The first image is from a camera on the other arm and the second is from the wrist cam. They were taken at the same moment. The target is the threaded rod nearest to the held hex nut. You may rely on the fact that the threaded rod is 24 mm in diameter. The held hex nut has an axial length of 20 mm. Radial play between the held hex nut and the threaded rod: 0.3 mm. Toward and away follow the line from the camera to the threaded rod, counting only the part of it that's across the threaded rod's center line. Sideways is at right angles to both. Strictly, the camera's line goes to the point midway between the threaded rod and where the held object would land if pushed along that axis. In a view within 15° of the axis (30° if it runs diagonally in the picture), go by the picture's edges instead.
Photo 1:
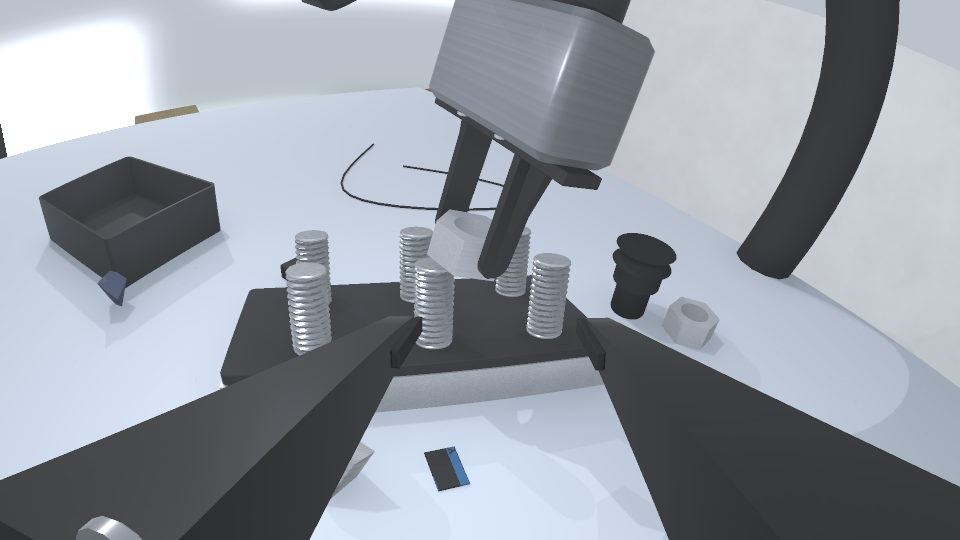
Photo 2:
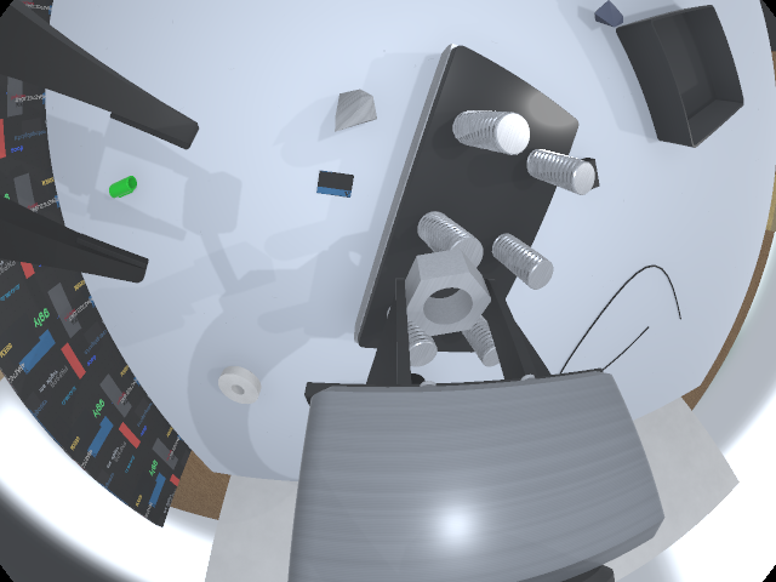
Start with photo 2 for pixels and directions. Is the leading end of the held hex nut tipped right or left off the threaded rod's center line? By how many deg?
15 deg right
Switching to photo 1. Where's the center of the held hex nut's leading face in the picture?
(465, 260)
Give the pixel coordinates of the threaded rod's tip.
(434, 263)
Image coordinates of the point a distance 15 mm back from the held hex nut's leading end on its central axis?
(473, 236)
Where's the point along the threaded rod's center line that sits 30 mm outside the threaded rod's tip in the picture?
(436, 212)
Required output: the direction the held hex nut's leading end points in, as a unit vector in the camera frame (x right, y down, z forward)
[-0.29, 0.85, 0.44]
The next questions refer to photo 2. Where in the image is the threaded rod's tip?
(466, 257)
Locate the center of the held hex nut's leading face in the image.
(441, 281)
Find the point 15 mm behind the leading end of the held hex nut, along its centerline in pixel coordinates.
(446, 299)
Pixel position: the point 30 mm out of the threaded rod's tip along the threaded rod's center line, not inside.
(494, 284)
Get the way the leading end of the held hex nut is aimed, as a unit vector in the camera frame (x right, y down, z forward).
[-0.01, -0.64, 0.77]
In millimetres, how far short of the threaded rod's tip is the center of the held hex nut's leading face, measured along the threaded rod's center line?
5.6 mm
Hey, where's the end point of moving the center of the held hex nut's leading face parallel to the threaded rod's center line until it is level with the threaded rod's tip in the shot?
(437, 276)
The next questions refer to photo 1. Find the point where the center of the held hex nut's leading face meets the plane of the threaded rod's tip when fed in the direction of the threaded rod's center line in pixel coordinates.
(465, 270)
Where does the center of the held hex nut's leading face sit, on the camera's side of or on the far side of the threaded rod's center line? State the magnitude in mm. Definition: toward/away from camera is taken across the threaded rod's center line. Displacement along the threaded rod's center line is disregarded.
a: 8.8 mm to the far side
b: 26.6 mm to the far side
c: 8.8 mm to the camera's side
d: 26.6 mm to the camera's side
c
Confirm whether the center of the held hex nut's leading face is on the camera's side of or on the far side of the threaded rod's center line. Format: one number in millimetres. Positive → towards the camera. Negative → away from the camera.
8.8
